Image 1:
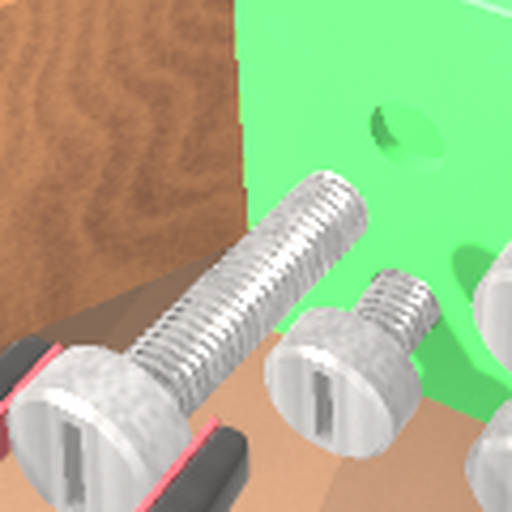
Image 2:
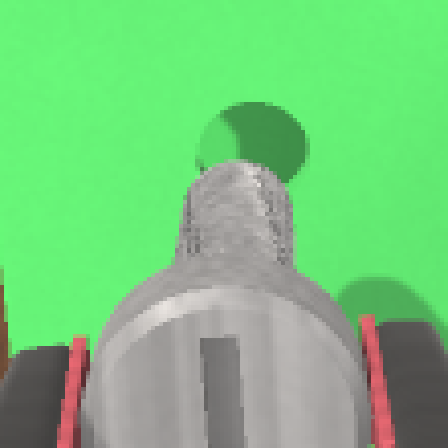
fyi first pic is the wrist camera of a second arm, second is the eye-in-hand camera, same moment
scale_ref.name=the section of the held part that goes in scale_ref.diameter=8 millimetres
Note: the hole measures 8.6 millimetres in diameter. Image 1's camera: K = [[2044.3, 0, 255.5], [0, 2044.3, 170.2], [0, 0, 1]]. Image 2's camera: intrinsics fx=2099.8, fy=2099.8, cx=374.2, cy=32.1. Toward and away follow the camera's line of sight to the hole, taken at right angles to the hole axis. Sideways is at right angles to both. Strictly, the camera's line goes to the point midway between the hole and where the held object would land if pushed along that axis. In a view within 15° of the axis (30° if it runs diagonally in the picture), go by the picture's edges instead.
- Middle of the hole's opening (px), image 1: (407, 138)
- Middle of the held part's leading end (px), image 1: (335, 204)
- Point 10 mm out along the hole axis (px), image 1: (355, 201)
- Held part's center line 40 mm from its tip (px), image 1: (78, 464)
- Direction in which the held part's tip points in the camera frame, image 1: [0.55, -0.52, 0.65]
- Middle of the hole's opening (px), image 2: (253, 155)
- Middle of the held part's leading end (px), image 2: (237, 212)
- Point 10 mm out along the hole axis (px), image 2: (256, 204)
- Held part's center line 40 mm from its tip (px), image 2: (225, 428)
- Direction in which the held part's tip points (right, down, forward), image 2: [-0.05, -0.20, 0.98]
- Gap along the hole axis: 11.4 mm
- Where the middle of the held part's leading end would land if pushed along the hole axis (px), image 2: (236, 155)
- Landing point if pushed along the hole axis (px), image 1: (395, 133)

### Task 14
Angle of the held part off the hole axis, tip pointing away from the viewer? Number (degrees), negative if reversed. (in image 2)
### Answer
5.7

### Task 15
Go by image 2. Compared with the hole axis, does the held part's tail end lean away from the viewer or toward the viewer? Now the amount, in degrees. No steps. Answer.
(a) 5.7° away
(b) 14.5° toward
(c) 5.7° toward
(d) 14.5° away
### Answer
c
